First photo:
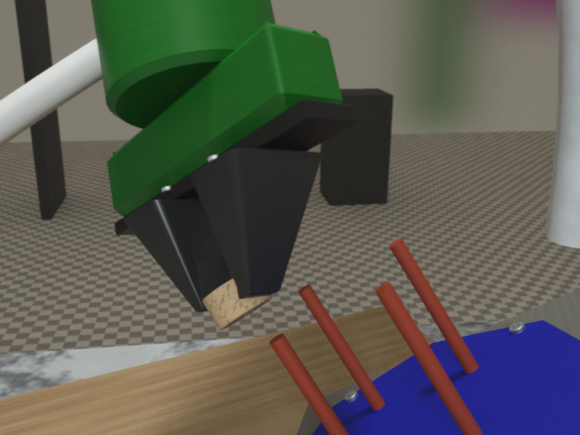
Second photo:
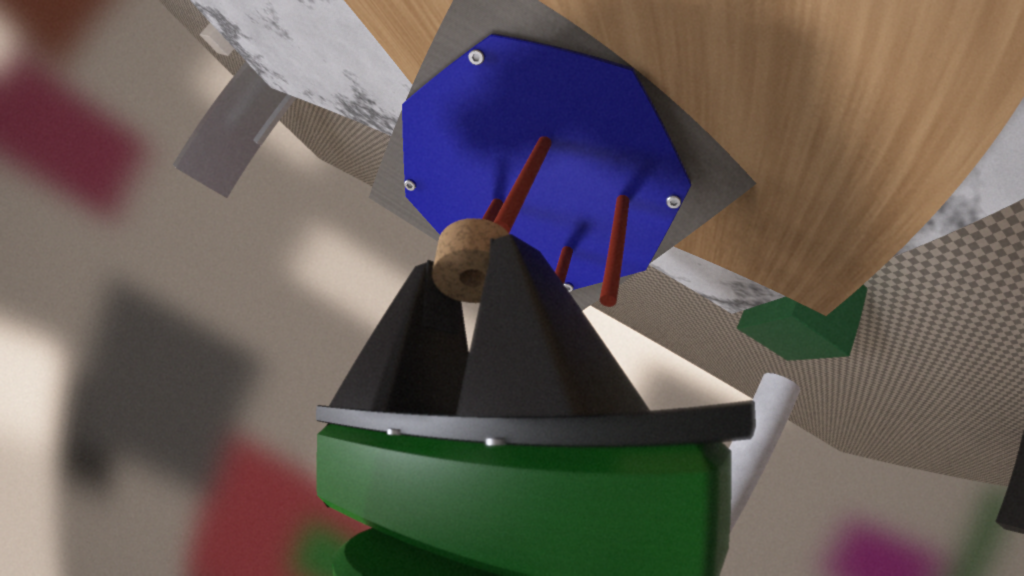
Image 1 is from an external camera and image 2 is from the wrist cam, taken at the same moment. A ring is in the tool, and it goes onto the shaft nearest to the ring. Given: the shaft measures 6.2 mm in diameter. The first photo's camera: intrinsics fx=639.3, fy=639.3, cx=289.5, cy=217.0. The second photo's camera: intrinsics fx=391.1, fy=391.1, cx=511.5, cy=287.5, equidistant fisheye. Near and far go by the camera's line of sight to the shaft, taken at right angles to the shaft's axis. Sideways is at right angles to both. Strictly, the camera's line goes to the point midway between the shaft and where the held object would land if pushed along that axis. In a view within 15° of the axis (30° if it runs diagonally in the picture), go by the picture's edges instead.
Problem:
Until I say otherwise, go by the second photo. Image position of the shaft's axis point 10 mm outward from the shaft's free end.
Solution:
(490, 249)
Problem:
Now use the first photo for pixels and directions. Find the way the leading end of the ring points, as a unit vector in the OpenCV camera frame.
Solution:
[0.54, 0.83, -0.15]
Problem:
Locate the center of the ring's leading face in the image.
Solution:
(246, 314)
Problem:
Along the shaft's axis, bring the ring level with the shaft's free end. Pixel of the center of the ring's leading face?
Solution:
(268, 346)
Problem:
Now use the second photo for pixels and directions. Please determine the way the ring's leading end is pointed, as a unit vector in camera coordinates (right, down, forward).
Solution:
[0.01, -0.77, 0.64]
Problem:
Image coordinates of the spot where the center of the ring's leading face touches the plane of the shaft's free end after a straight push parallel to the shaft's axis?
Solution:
(492, 216)
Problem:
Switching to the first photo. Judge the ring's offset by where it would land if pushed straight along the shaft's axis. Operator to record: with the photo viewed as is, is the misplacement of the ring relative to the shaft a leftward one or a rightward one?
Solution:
Leftward
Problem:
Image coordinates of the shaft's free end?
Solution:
(276, 338)
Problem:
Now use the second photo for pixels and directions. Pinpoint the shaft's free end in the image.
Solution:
(500, 228)
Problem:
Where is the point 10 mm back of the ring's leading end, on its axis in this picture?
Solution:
(473, 272)
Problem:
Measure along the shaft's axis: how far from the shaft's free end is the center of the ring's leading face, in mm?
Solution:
14.5 mm
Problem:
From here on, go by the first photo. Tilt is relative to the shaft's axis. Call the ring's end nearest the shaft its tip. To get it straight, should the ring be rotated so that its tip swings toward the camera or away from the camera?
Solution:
Away from the camera
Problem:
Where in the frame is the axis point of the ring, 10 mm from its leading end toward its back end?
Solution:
(231, 290)
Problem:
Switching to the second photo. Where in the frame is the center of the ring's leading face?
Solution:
(475, 246)
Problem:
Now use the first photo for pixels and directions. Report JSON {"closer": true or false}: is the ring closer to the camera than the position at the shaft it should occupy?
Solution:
{"closer": true}
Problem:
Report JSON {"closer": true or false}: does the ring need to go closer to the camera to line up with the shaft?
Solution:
{"closer": false}
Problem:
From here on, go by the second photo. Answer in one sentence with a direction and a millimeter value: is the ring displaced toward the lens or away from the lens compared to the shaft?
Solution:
It is displaced 2.9 mm toward the lens.
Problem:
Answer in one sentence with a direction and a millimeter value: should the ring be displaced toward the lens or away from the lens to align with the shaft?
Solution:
It should be displaced 2.9 mm away from the lens.
